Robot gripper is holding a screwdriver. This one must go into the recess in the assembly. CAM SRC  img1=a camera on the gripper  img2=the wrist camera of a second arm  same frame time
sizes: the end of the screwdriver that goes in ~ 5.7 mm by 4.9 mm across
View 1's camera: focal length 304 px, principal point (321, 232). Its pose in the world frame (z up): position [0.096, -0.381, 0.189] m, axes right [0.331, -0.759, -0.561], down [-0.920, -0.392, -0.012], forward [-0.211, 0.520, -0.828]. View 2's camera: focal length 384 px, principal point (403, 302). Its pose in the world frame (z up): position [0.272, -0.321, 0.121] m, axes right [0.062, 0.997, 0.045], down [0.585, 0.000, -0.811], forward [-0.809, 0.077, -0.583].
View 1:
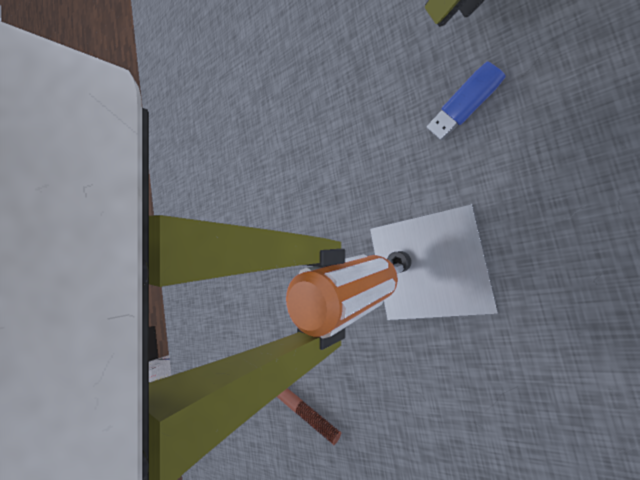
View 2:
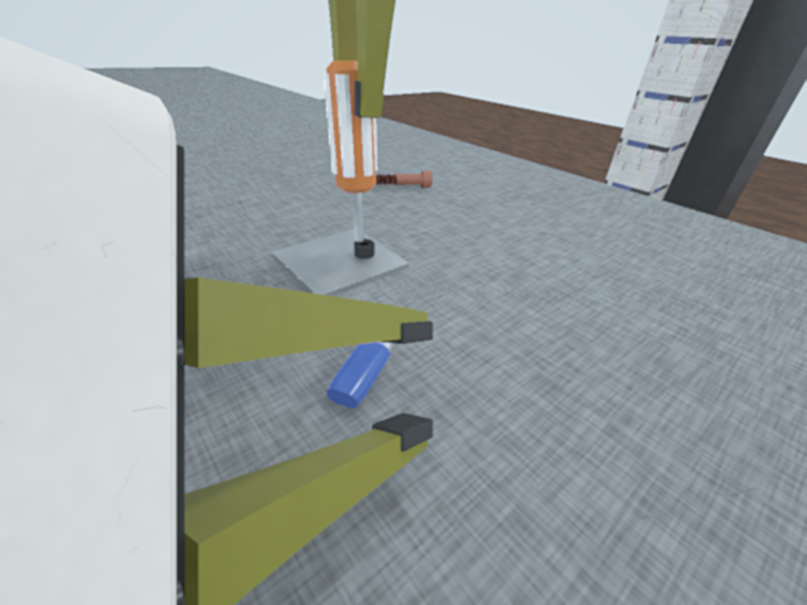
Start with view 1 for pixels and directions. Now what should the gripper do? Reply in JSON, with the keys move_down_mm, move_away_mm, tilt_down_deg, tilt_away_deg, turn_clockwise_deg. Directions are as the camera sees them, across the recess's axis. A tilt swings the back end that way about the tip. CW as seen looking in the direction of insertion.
{"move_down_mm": -3.6, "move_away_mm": 1.1, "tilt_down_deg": -3, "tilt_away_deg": 0, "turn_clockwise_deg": 2}
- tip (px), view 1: (399, 267)
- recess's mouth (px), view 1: (396, 262)
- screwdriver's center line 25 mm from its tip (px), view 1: (383, 274)
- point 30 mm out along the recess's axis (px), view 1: (376, 266)
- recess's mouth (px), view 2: (364, 242)
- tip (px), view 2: (359, 240)
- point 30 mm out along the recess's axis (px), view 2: (363, 196)
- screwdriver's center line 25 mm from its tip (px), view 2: (357, 201)
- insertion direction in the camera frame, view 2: [-0.04, 0.81, 0.58]
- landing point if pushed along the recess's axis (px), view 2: (359, 241)
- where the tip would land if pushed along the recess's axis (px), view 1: (399, 267)

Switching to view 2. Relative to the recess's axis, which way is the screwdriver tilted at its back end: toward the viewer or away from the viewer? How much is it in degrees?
2 degrees away

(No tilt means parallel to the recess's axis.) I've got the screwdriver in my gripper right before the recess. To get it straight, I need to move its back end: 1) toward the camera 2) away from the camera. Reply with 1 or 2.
1
